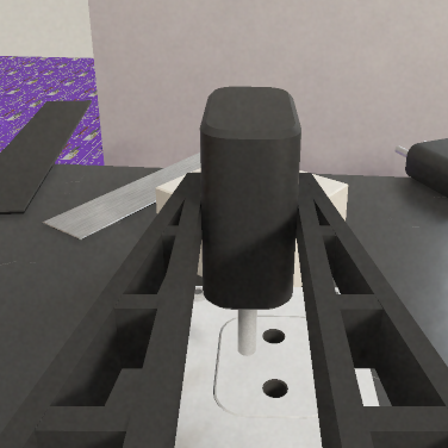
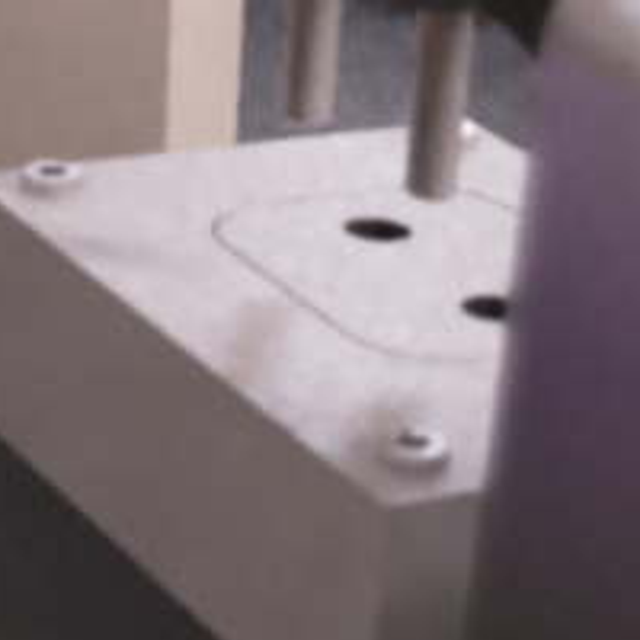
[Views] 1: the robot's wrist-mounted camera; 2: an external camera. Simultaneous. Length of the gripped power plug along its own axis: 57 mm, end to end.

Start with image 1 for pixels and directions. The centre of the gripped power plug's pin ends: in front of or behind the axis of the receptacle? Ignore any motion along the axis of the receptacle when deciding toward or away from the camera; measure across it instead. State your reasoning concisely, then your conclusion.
Image 1: tip at [247, 325], receptacle at [274, 360]
Image 2: tip at [366, 157], receptacle at [435, 268]
Let g be the gap along the axis, d the offset away from image 1's camera, and s the offset to the right in image 1
s ≈ -7.1 mm
In image 1 it looks 8.1 mm out along the axis: 0.75 g + 0.66 d + 0.02 s = 8.1
In image 2 it looks -6.4 mm across the axis (right is positive): -0.55 d + 0.84 s = -6.4
Solving: g = 10.3 mm, d = 0.8 mm
Answer: behind

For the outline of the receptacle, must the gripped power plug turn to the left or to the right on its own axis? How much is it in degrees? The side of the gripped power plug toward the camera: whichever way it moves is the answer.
left, 1 degree

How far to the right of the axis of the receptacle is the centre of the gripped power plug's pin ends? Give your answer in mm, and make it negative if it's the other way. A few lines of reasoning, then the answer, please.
Tip at [247, 325], receptacle at [274, 360]
Gap along the axis ≈ 10.1 mm
Pushed straight in, it lands at [246, 357]
Its miss has a component of 27.6 px to the left
Scale that way ≈ 3.9 px/mm
Offset = 27.6 / 3.9 = 7.1 mm
Answer: -7.1
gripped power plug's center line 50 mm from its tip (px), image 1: [250, 136]
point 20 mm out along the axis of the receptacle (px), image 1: [276, 294]
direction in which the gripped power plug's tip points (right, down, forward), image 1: [-0.02, 0.93, 0.37]
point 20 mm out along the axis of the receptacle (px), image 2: [455, 35]
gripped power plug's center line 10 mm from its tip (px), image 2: [375, 36]
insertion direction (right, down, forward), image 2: [-0.10, 0.86, 0.50]
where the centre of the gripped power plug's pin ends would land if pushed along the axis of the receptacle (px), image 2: [357, 274]

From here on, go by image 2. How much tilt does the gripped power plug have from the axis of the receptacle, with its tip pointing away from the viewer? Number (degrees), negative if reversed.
-1
